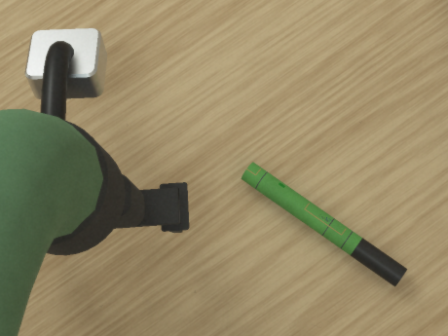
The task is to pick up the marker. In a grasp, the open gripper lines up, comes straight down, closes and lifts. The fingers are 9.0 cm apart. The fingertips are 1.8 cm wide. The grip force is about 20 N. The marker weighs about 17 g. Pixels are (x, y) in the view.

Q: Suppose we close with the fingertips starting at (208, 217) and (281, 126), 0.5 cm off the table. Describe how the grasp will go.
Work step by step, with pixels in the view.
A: Way in: clear.
The fingers overlap it by 1.1 cm from their tips.
Width at the pads: 1.6 cm
Once gripped, the pads press on it head-on.
Weight: about 17 g
Center of mass: (323, 223), 6.8 cm horizontally from the middle of where it's gripped
The pads can hold that.
Answer: It's held firmly, and lifts cleanly.
